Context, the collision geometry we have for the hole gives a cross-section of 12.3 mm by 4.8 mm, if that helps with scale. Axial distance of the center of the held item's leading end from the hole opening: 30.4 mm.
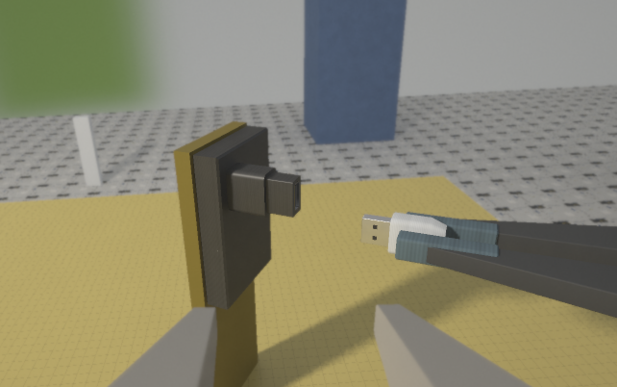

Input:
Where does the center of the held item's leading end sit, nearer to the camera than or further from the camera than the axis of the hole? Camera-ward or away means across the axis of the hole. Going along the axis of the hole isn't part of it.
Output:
further

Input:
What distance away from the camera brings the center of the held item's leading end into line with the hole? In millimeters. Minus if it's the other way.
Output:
-5

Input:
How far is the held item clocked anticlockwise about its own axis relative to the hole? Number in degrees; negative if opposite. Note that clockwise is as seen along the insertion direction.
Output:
0

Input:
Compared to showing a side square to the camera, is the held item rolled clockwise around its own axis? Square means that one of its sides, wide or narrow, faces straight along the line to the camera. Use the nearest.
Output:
no

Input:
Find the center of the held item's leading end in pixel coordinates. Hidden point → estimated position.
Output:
(362, 228)

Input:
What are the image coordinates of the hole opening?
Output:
(296, 196)

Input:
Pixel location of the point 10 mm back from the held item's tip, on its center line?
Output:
(386, 231)

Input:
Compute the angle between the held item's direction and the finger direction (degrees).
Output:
0°

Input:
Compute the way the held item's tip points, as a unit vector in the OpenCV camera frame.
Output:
[-0.90, -0.14, 0.42]

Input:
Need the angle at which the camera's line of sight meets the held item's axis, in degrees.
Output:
80°

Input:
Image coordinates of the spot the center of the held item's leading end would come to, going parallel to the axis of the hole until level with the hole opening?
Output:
(297, 216)

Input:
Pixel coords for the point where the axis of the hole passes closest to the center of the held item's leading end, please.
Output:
(363, 206)

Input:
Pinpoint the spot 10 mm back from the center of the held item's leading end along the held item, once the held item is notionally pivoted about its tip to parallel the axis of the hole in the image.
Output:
(386, 232)
